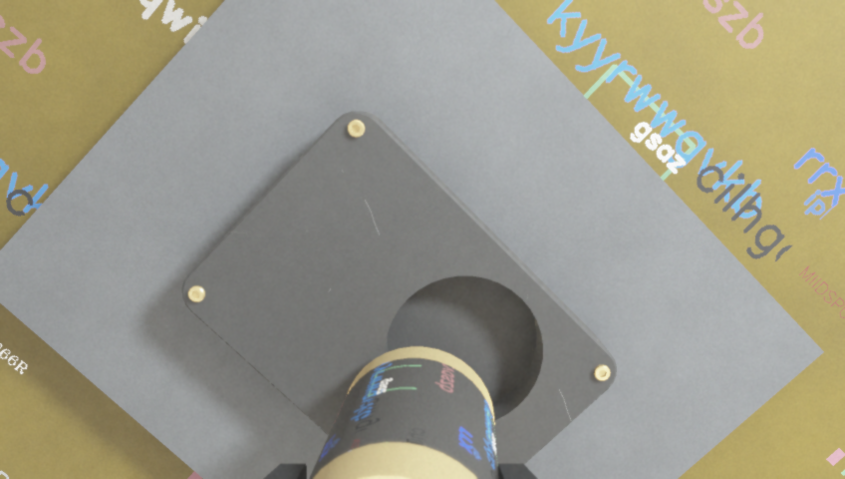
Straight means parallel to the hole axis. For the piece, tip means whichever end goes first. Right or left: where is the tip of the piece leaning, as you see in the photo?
right
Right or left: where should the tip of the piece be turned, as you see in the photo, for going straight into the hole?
left
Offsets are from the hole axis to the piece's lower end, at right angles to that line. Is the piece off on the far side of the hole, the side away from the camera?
Yes
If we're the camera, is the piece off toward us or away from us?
away from us
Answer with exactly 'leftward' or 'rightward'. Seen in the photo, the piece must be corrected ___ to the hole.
rightward
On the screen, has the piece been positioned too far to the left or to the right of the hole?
It has been positioned too far to the left.
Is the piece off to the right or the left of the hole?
It's off to the left.
